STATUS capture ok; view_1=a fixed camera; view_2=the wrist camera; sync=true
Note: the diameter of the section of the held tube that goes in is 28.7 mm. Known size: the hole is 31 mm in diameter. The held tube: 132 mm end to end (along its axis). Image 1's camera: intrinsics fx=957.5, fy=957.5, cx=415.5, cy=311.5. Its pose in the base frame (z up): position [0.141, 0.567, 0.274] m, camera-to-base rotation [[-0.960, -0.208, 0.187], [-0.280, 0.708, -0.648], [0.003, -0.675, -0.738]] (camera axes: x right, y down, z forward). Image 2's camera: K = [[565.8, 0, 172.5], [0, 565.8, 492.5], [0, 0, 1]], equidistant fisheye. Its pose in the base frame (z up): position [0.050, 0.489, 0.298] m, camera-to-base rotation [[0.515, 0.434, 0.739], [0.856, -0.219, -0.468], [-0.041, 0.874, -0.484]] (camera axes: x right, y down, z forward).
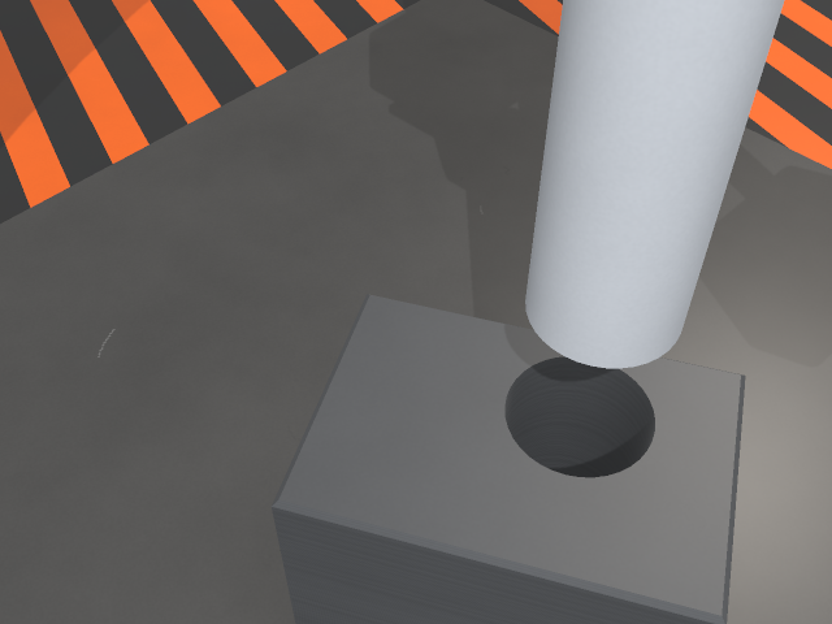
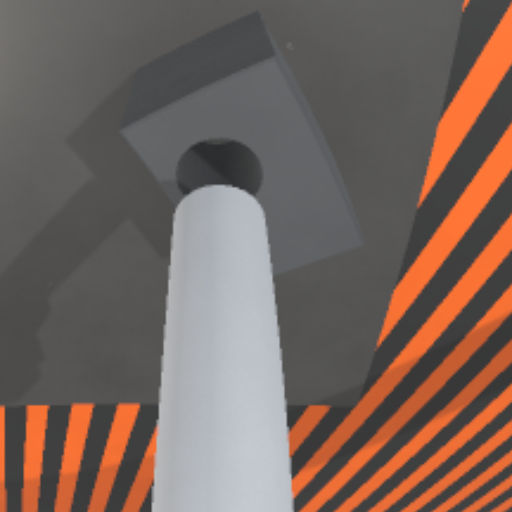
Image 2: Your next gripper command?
It's lined up and straight, so slide it straight in.
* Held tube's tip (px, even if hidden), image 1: [603, 311]
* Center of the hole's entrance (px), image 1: [579, 413]
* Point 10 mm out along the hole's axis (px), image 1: [586, 383]
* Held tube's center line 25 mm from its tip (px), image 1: [625, 208]
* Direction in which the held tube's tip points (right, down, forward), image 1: [0.00, 0.68, 0.73]
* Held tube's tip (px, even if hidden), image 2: [219, 221]
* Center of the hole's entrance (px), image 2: [219, 175]
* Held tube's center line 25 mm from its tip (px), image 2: [220, 269]
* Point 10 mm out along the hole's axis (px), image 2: [219, 189]
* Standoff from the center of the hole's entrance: 31 mm
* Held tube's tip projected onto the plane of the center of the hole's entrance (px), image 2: [217, 175]
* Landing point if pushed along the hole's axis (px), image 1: [581, 411]
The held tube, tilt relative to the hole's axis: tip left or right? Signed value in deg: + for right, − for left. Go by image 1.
0.1
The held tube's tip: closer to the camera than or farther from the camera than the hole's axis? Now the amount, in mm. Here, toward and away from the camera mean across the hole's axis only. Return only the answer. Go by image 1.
1 mm farther
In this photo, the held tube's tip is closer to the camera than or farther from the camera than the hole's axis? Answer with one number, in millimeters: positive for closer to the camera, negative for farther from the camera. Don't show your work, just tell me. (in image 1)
-1
